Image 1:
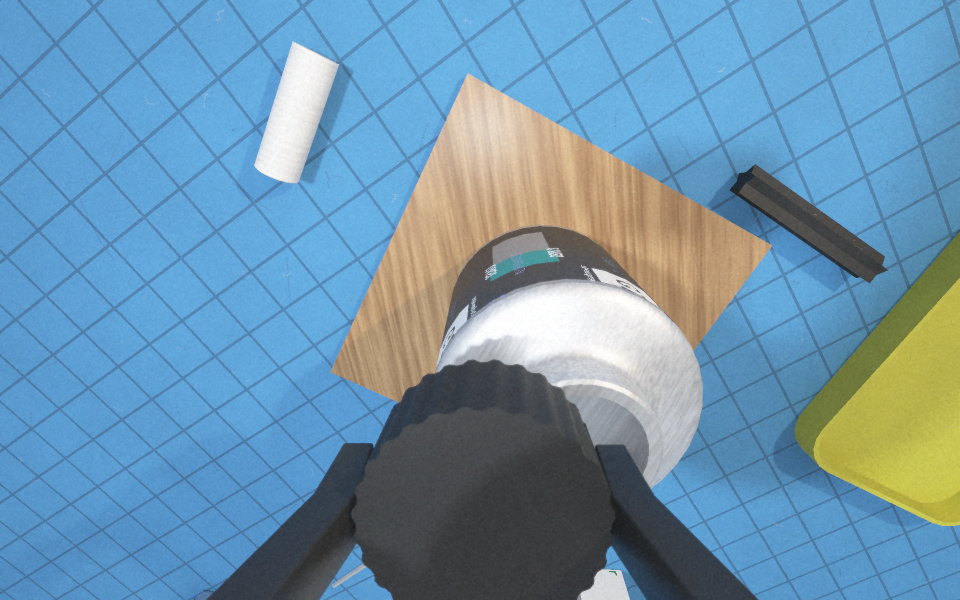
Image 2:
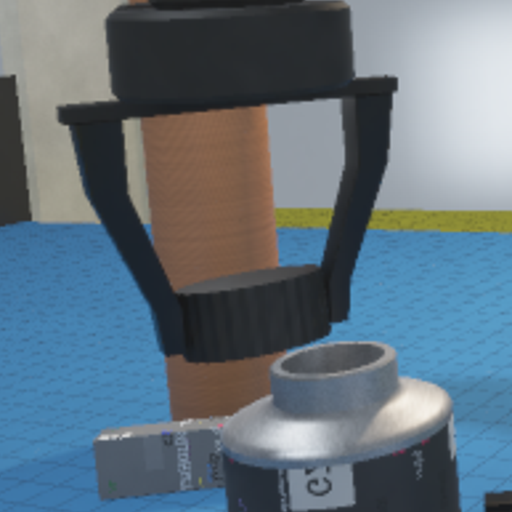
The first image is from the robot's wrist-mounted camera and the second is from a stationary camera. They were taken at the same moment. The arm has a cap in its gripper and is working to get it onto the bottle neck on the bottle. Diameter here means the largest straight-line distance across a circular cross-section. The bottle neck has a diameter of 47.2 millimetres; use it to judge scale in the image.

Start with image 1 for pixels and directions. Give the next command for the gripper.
Swing the cap's tail end 6° farther from the camera, pivoting on its leading end. Shift the cap 24.0 mm right and 10.3 mm farther from the camera. Then guide it straight on.
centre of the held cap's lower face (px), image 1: (485, 458)
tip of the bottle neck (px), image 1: (577, 456)
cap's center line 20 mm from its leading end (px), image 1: (482, 511)
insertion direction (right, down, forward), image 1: [0.02, -0.34, 0.94]
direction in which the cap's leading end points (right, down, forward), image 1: [0.03, -0.24, 0.97]
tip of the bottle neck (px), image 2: (333, 358)
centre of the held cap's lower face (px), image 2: (259, 344)
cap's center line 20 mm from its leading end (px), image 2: (251, 291)
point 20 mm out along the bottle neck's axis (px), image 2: (328, 306)
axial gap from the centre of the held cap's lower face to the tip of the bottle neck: 9.4 mm
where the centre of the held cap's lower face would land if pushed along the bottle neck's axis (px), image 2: (261, 369)
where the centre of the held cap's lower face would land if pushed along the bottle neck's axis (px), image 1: (485, 435)
